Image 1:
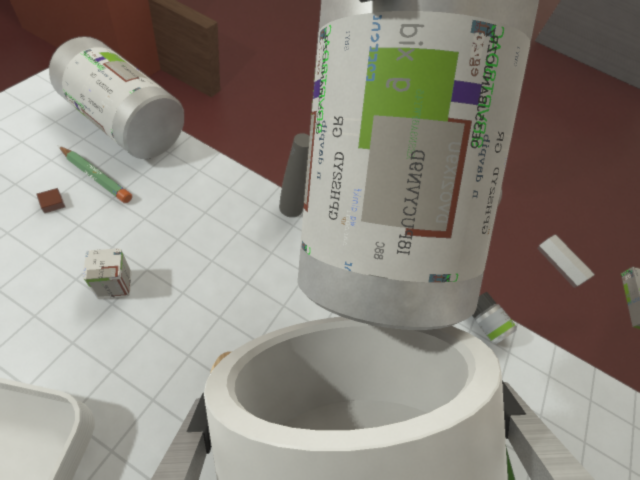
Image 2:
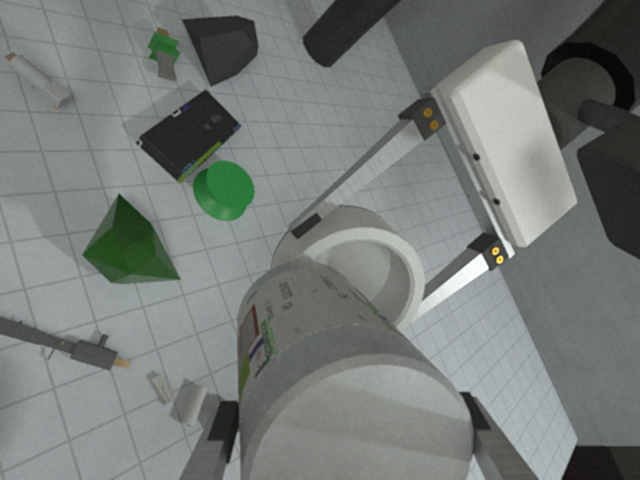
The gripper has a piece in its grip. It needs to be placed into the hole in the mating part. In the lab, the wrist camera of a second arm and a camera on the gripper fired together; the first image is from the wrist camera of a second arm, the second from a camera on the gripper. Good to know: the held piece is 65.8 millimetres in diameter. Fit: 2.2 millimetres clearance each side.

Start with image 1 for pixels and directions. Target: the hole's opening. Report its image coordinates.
(348, 359)
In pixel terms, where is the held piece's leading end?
(383, 291)
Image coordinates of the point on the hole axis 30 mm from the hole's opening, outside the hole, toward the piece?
(338, 264)
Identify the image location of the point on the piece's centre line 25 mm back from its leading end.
(392, 227)
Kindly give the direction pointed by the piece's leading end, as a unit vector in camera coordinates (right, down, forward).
[-0.09, 0.97, 0.24]
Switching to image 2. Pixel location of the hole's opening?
(354, 298)
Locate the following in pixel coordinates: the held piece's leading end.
(300, 320)
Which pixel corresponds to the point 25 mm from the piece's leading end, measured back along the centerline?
(309, 340)
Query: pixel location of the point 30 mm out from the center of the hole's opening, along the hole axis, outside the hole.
(371, 330)
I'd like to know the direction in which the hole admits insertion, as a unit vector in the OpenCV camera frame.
[-0.22, -0.40, 0.89]
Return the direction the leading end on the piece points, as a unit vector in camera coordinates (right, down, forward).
[-0.21, -0.18, 0.96]
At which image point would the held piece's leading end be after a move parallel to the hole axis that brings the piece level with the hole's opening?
(296, 307)
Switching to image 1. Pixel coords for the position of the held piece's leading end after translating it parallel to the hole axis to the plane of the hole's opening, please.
(386, 323)
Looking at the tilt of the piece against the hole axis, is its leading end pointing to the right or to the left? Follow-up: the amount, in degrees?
left, 12°
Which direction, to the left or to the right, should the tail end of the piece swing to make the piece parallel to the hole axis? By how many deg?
left, 12°
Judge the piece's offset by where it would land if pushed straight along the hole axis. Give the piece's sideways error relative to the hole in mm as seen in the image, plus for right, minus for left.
+14 mm
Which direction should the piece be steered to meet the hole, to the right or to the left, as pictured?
It should be steered to the left.
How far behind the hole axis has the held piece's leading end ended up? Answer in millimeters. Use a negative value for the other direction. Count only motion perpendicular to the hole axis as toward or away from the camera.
30
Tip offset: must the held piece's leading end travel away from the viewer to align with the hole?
no
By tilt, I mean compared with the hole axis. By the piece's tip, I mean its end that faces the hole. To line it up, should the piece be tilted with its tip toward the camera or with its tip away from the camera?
Tilt it 6° with its tip toward the camera.
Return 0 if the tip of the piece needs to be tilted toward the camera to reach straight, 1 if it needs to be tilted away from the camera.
0
